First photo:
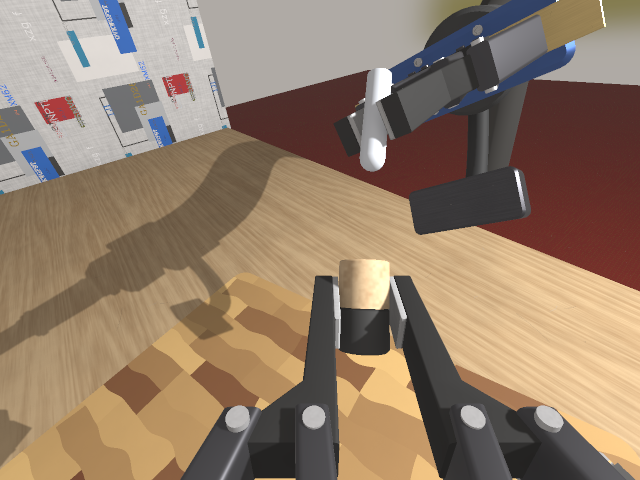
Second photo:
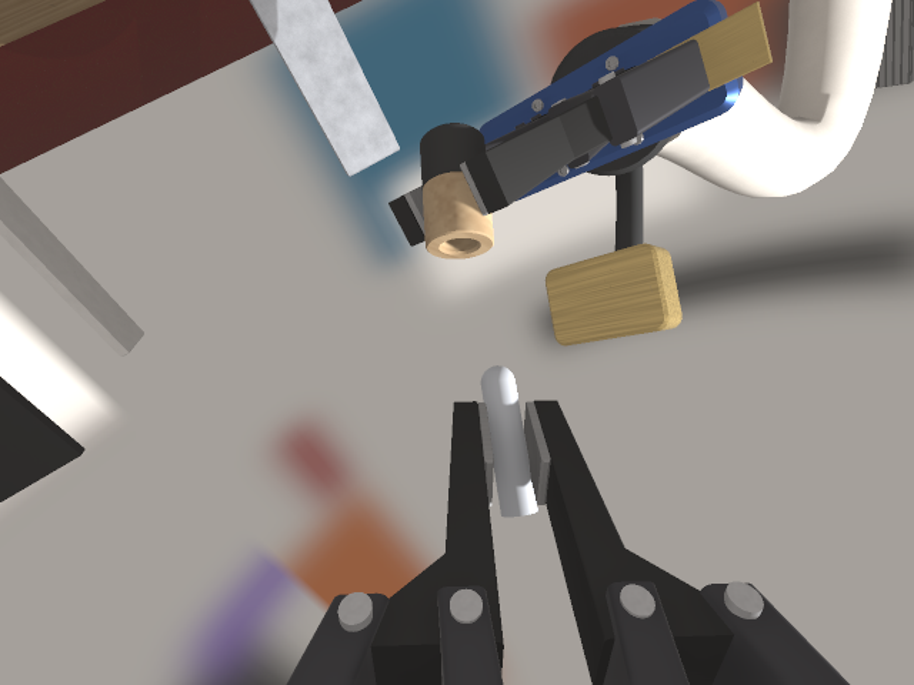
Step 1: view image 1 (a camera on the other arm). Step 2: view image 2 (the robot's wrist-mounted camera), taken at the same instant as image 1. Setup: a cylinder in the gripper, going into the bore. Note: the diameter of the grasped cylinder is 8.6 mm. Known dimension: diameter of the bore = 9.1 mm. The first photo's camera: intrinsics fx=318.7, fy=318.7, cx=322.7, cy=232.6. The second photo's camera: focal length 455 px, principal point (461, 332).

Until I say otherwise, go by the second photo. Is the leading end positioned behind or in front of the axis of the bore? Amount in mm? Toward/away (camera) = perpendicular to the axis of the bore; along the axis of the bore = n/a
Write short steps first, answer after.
The second photo: leading end at (495, 366), bore at (460, 246)
The first photo: leading end at (371, 170), bore at (364, 261)
Let g be the gap along the axis, d the offset away from the second photo's camera, and s the offset to the right in the second photo
s ≈ 6.3 mm
In the second photo it looks 29.9 mm out along the axis: 0.92 g + 0.39 d - 0.01 s = 29.9
In the first photo it looks 2.0 mm across the axis (right is positive): -0.52 d + 0.86 s = 2.0
Solving: g = 29.8 mm, d = 6.6 mm
So: 6.6 mm behind

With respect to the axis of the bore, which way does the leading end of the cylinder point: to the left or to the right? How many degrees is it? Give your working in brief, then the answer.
Leading end at (495, 366)
30 mm back along its center line: (515, 491)
If it were straight, that would be at (506, 492)
The difference has a component of 9.5 px to the right
At about 4.27 px/mm, that's 9.5 / 4.27 = 2.2 mm
Its tail end leans asin(2.2 / 30) = 4° that way, so its leading end points to the left
So: 4 degrees left

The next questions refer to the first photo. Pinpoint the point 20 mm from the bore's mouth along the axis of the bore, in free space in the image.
(364, 205)

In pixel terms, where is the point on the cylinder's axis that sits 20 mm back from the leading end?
(376, 115)

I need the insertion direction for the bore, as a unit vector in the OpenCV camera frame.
[-0.03, 0.98, -0.17]

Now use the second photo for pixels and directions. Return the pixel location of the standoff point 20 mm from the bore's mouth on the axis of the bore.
(465, 324)

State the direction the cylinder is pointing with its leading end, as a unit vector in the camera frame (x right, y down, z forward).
[-0.14, -0.96, 0.24]

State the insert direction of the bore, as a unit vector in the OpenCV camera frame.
[-0.07, -0.97, 0.22]

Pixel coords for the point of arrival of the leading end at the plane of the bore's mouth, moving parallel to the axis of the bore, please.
(485, 254)

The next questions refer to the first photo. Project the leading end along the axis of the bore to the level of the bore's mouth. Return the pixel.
(370, 259)
